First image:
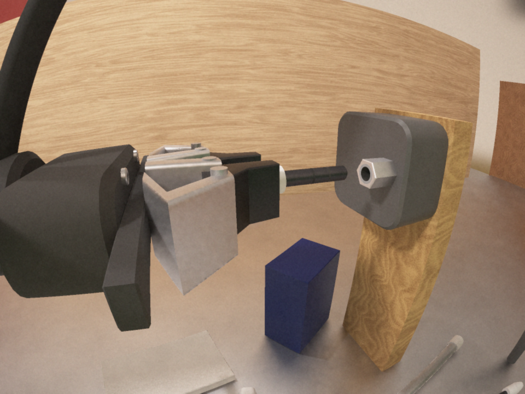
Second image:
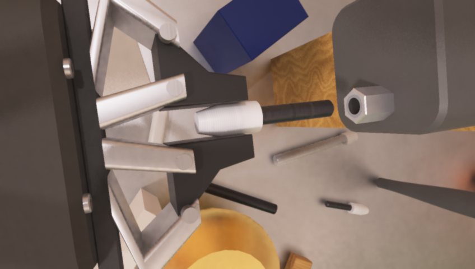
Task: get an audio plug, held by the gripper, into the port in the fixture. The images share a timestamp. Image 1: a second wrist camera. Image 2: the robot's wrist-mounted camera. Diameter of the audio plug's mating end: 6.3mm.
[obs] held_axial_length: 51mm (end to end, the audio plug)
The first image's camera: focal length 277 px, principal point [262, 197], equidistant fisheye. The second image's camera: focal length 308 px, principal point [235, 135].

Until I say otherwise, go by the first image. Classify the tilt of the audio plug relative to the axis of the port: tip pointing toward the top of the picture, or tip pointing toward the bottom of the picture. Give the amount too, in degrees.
0°
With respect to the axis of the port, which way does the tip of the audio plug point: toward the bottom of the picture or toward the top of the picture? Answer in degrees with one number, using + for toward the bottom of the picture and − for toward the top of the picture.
0
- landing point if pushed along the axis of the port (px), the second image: [356, 104]
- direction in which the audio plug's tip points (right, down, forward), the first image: [0.94, -0.12, 0.32]
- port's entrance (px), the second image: [354, 106]
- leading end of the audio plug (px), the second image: [330, 107]
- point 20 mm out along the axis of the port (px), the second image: [309, 111]
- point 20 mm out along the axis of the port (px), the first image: [329, 177]
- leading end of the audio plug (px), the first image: [344, 172]
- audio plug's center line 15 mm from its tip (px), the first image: [314, 175]
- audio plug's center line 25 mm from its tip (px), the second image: [269, 114]
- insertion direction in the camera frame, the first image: [0.94, -0.12, 0.32]
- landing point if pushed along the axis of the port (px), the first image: [365, 170]
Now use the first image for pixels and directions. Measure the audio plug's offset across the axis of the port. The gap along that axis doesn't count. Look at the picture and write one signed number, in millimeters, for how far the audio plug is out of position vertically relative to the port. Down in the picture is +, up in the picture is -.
-2 mm
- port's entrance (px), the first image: [365, 173]
